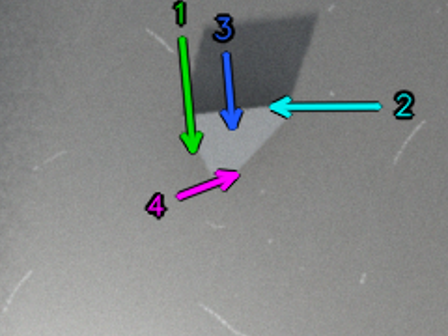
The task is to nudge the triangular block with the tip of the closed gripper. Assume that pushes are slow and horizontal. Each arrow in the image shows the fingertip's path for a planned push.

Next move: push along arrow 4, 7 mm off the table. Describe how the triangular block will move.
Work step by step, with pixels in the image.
The push goes from (179, 196) to (234, 175).
In the image, it goes mostly right.
The center of mass is at (231, 135).
The push's line passes below the center of mass.
Pushing right, below the center of mass, turns it counterclockwise.
Answer: It slides, and turns counterclockwise by about 30° (seen from above).
